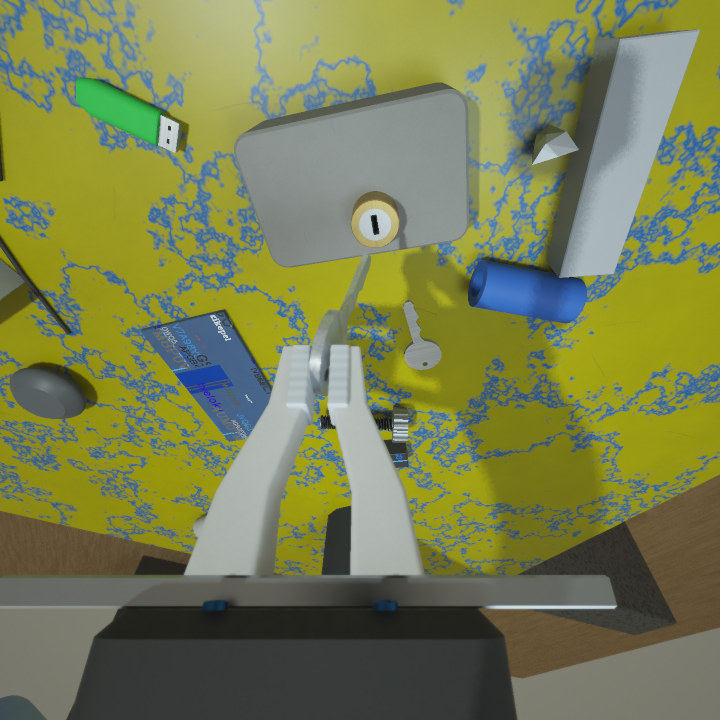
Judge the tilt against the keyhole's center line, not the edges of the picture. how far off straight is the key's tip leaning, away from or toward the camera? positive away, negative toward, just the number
-15°

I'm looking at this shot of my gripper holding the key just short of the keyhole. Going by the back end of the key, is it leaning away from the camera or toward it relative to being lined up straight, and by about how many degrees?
Away from the camera, 15°

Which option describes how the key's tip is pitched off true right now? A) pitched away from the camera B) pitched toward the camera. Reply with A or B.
B

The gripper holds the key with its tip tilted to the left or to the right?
The tip is tilted to the right.

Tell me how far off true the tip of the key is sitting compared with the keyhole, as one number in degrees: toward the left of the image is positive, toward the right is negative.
-13°

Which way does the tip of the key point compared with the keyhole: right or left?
Right

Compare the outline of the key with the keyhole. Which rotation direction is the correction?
Counterclockwise

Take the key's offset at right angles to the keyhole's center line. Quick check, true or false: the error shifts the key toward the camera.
False

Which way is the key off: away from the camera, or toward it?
away

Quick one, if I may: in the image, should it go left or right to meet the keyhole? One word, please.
right
